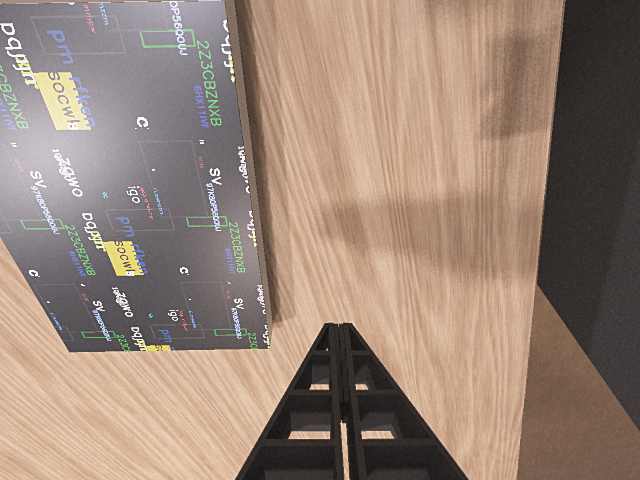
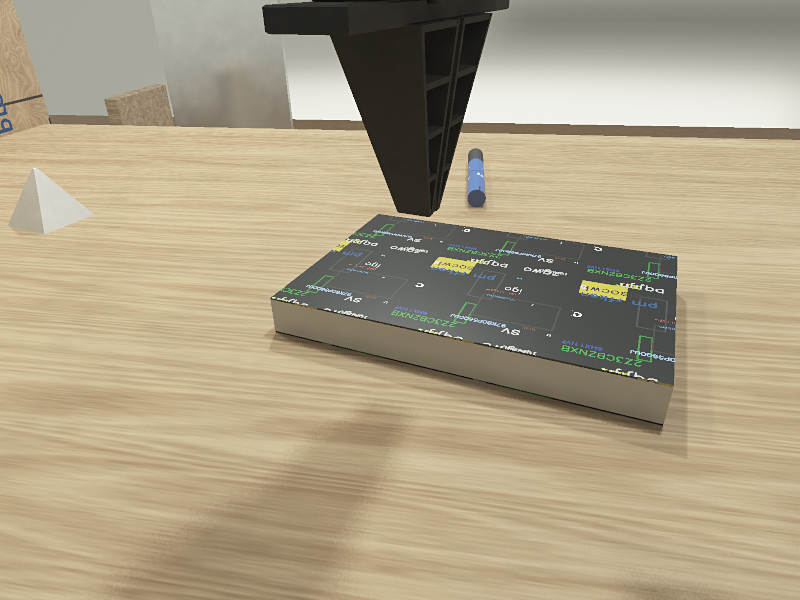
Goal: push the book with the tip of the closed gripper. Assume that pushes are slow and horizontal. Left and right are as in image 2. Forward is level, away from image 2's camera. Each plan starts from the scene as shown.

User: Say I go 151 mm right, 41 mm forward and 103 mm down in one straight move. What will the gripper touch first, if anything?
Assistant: The book

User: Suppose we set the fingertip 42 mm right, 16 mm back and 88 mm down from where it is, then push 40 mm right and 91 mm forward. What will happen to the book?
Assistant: It slides, and turns counterclockwise by about 25° (seen from above).

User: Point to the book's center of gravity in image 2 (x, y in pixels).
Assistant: (484, 292)
